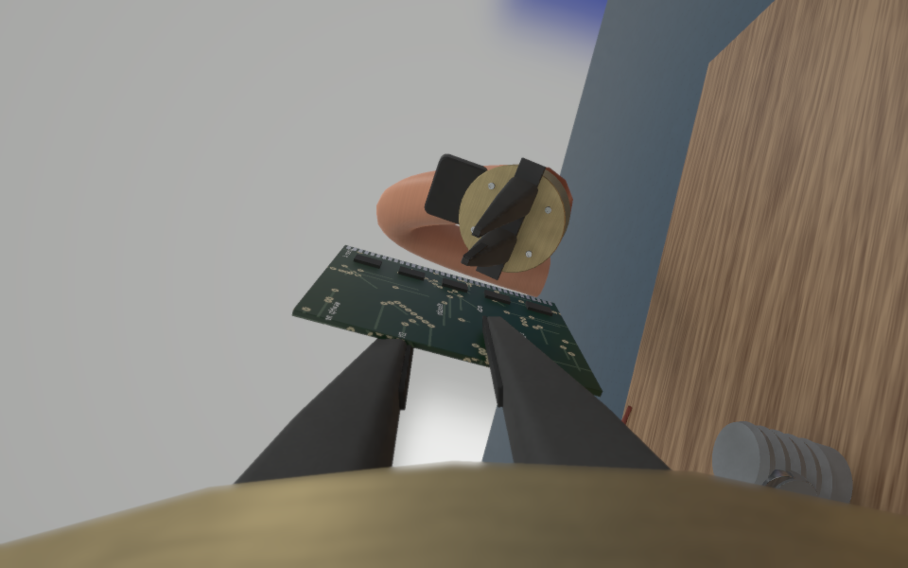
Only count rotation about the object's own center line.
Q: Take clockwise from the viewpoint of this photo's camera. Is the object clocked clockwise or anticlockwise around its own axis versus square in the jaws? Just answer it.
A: Clockwise
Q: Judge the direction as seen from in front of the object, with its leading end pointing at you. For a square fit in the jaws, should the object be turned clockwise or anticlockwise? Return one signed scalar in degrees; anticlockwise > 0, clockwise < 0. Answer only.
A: -18
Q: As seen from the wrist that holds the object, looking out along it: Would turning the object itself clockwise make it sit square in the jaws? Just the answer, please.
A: No
